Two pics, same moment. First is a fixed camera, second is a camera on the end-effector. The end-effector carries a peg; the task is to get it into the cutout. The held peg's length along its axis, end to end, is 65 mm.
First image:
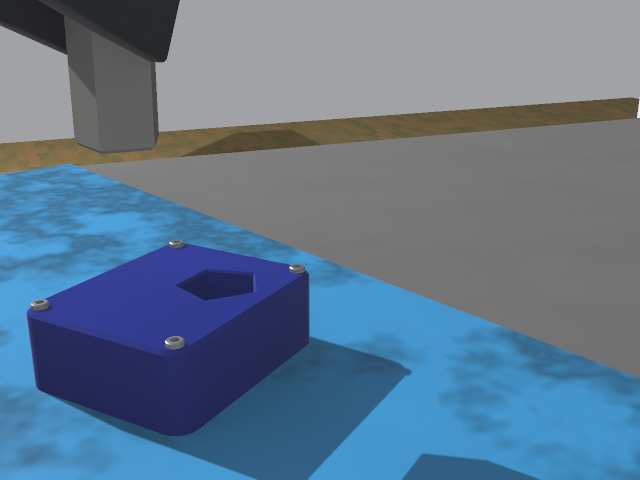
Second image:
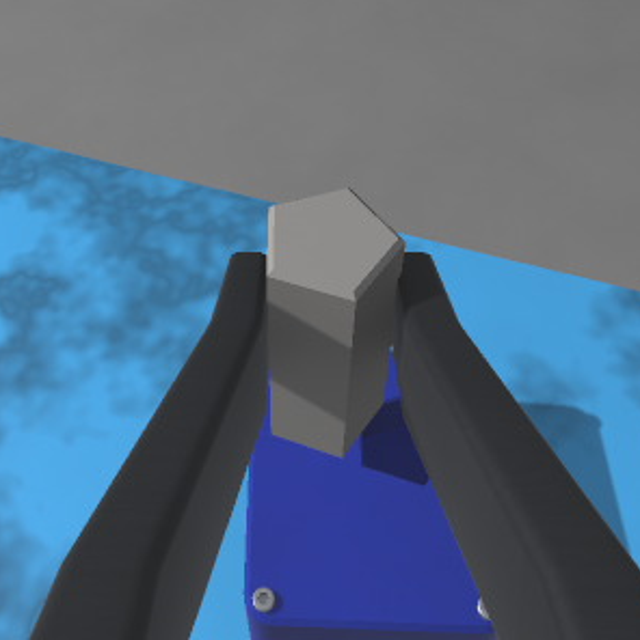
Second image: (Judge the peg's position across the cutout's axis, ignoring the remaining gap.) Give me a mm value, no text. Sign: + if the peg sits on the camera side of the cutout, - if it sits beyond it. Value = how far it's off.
21.5
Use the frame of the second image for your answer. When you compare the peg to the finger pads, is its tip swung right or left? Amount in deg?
1° left
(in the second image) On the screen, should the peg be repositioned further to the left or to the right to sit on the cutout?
It should be repositioned further to the right.
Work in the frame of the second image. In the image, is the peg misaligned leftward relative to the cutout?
Yes
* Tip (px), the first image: (120, 144)
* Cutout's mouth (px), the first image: (220, 283)
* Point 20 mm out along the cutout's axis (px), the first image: (217, 231)
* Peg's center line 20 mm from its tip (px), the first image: (116, 85)
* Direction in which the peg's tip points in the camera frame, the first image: [-0.02, 0.94, 0.34]
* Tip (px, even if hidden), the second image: (321, 404)
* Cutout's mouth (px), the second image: (404, 437)
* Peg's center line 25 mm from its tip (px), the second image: (323, 349)
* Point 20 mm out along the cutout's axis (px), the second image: (408, 402)
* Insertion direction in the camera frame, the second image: [0.07, 0.72, 0.69]
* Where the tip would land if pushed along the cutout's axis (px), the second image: (321, 497)
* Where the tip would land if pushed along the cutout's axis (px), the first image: (132, 287)
